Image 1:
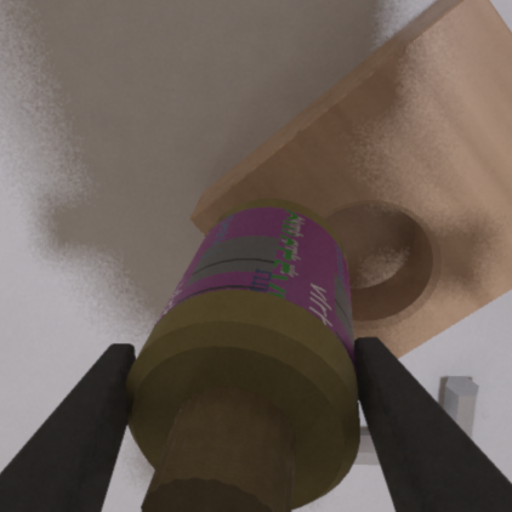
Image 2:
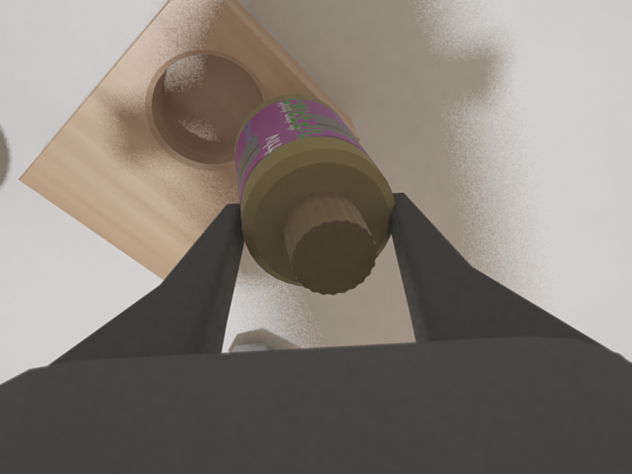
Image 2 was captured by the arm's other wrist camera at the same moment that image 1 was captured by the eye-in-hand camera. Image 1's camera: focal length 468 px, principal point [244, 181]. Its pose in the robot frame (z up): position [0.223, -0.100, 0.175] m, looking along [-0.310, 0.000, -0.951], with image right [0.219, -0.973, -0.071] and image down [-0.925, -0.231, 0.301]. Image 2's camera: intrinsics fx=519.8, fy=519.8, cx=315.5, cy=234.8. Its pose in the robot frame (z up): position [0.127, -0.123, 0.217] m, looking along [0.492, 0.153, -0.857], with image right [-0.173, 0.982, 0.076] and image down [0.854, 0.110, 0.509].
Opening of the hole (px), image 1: [367, 267]
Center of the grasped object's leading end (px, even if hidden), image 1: [273, 262]
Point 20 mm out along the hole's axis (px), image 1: [384, 315]
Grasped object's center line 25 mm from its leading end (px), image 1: [257, 335]
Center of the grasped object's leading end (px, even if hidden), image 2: [292, 149]
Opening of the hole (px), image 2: [208, 114]
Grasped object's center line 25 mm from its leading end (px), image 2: [306, 186]
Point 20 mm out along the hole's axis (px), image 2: [200, 138]
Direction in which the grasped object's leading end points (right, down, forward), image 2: [-0.17, -0.48, 0.86]
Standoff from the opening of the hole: 13 mm
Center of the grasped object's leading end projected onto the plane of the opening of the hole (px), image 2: [290, 133]
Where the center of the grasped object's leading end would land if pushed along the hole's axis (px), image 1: [274, 237]

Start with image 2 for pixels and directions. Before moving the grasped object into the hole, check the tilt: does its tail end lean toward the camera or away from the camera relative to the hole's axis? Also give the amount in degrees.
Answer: Toward, 2°

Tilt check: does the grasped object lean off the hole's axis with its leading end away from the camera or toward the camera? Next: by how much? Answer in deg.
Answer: Away, 2°

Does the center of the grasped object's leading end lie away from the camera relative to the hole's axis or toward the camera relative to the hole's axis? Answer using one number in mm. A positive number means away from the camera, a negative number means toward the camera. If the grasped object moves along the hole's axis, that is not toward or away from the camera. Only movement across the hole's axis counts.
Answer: +3

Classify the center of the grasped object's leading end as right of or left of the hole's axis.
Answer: Right

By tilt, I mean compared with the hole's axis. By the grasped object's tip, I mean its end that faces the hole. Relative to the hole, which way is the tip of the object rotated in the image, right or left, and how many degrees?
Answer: Left, 5 degrees

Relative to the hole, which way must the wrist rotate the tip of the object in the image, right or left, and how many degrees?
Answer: Right, 5 degrees

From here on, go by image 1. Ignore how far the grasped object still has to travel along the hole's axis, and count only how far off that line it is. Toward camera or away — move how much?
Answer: 12 mm away from the camera.
